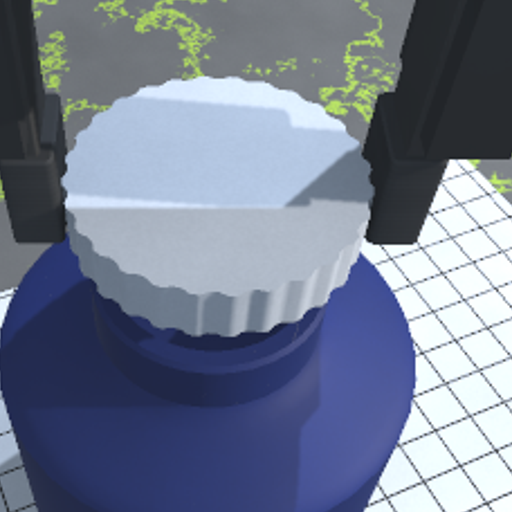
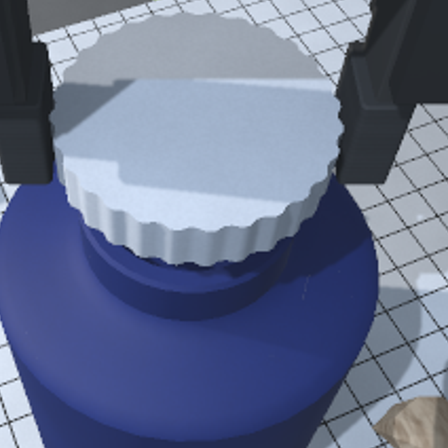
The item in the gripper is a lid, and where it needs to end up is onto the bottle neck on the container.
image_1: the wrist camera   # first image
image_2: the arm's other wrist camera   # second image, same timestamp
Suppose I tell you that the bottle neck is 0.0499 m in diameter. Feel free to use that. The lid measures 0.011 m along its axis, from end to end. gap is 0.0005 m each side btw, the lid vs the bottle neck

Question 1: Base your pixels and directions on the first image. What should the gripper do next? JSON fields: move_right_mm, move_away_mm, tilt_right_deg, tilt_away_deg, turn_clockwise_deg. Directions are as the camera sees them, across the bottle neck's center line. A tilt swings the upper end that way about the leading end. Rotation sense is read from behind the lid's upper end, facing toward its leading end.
{"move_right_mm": 0.0, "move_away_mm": -0.3, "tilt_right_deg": 0, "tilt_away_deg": 0, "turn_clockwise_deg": 0}
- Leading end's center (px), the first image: [213, 217]
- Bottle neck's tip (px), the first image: [210, 269]
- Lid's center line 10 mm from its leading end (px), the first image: [216, 179]
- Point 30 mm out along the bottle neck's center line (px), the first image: [218, 161]
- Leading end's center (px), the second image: [192, 149]
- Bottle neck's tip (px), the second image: [188, 192]
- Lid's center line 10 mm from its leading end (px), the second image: [195, 115]
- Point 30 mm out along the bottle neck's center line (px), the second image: [196, 97]
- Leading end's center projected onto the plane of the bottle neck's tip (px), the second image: [188, 193]
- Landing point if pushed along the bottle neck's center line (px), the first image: [210, 268]
